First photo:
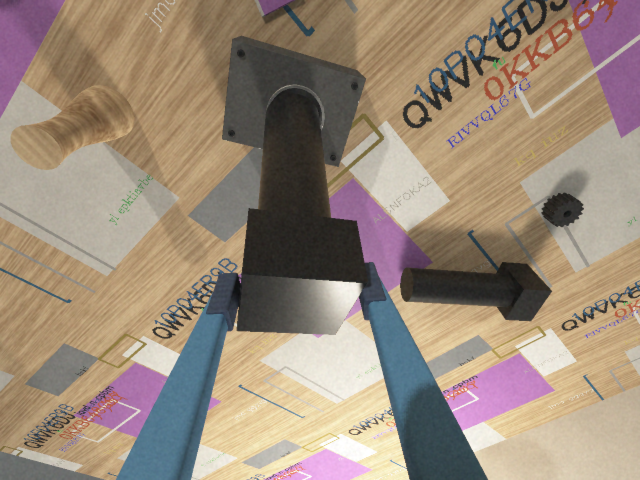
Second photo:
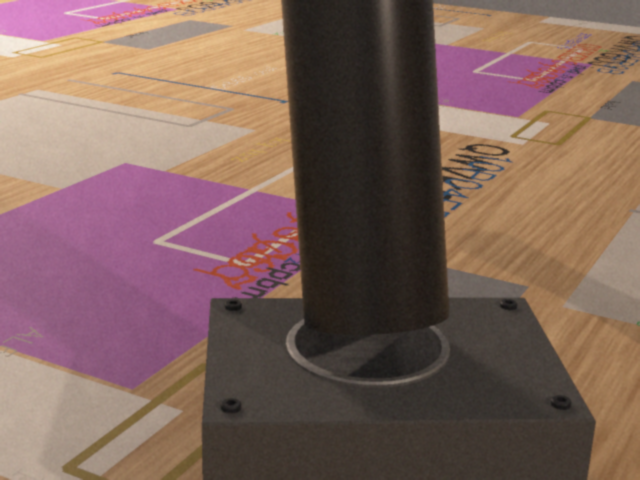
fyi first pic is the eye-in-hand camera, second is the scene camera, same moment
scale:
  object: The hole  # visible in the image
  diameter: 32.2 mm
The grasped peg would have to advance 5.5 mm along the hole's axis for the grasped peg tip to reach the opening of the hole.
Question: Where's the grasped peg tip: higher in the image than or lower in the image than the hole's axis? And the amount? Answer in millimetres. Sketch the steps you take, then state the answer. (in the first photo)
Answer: Tip at (292, 119), hole at (295, 117)
Gap along the axis ≈ 5.5 mm
Pushed straight in, it lands at (292, 117)
Its miss has a component of 0.0 px down in the image
Scale that way ≈ 1.72 px/mm
Offset = 0.0 / 1.72 = 0.0 mm
Answer: 0.0 mm

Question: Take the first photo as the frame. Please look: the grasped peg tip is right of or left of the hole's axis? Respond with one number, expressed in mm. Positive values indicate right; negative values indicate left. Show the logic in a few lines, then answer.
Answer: Tip at (292, 119), hole at (295, 117)
Gap along the axis ≈ 5.5 mm
Pushed straight in, it lands at (292, 117)
Its miss has a component of 2.8 px left
Scale that way ≈ 1.66 px/mm
Offset = 2.8 / 1.66 = 1.7 mm
Answer: -1.7

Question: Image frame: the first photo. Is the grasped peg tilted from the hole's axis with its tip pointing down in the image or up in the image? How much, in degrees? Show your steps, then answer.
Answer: Tip at (292, 119)
50 mm back along its center line: (293, 173)
If it were straight, that would be at (291, 147)
The difference has a component of 27.1 px down in the image
At about 2.02 px/mm, that's 27.1 / 2.02 = 13.4 mm
Its rear end leans asin(13.4 / 50) = 16° that way, so its tip points up in the image
Answer: 16° up

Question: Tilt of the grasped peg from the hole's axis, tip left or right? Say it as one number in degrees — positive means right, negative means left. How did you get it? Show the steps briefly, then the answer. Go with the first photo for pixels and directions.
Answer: Tip at (292, 119)
50 mm back along its center line: (293, 173)
If it were straight, that would be at (291, 147)
The difference has a component of 1.1 px right
At about 2.1 px/mm, that's 1.1 / 2.1 = 0.5 mm
Its rear end leans asin(0.5 / 50) = 1° that way, so its tip points left
Answer: -1
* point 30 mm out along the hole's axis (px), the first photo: (295, 131)
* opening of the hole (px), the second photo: (368, 341)
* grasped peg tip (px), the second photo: (376, 318)
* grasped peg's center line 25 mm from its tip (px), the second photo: (369, 203)
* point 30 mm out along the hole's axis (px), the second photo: (374, 213)
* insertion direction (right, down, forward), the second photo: [-0.03, 0.93, 0.38]
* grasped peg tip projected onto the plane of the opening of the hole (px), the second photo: (375, 340)

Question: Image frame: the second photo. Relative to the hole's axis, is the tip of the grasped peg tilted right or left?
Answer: right
